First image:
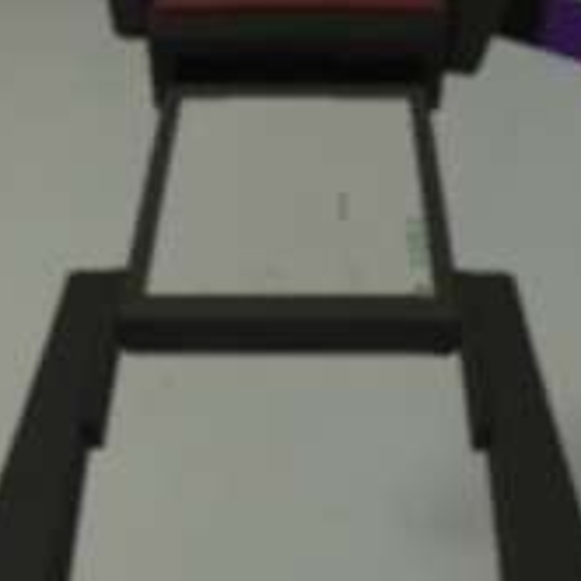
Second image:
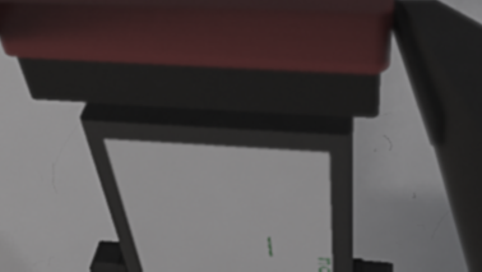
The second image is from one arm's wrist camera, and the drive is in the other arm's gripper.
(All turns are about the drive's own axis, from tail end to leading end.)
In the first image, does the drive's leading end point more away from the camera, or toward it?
away
